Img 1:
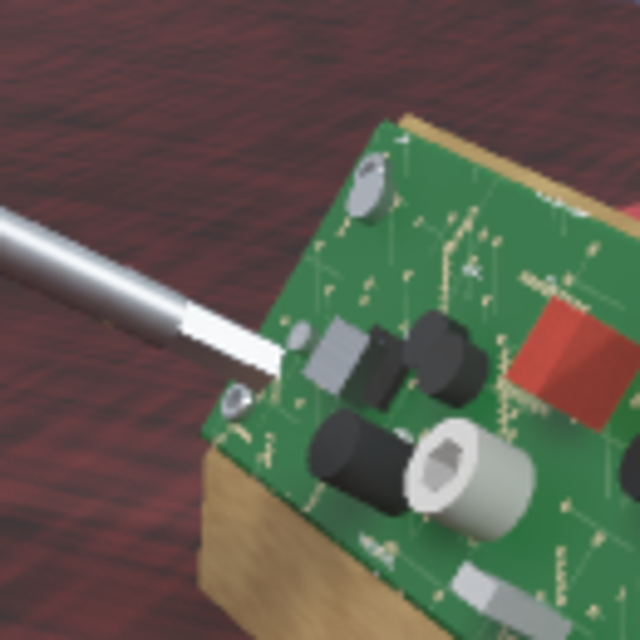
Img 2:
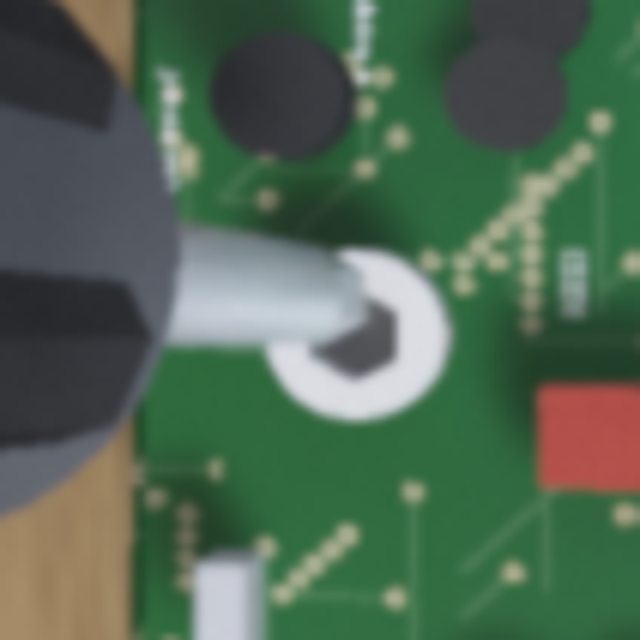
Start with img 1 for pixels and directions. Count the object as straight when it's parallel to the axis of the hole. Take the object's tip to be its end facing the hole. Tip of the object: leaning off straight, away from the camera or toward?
Toward
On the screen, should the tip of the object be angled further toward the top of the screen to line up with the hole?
No
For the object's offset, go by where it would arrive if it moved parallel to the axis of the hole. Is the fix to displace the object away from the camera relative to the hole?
No
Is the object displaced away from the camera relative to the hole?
Yes
